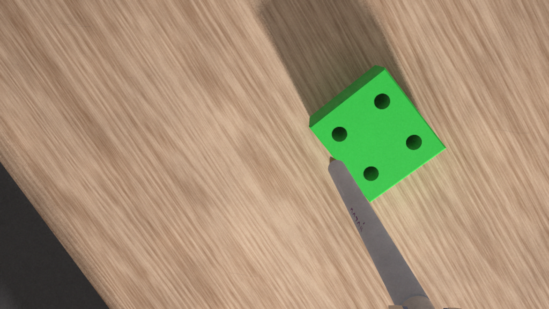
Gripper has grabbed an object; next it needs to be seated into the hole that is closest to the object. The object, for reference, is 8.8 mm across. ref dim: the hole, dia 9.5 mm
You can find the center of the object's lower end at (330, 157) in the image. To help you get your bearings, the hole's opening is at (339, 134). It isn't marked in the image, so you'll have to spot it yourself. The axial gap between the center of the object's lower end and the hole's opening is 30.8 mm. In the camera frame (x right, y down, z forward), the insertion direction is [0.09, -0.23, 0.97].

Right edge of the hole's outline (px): (347, 134)
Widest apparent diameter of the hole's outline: 16 px
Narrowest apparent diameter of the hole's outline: 15 px
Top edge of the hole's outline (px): (339, 126)
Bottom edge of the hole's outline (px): (339, 141)
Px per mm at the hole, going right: 1.7
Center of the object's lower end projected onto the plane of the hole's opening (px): (328, 144)
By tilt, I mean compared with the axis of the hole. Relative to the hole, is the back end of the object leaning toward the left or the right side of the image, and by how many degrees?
Toward the right side, 8 degrees
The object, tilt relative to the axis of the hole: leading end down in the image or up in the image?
Up
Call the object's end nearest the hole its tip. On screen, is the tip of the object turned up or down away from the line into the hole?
up
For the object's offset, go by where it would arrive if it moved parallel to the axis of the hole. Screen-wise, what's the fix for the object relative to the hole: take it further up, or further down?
Take it further up on the screen.
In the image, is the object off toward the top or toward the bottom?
Bottom
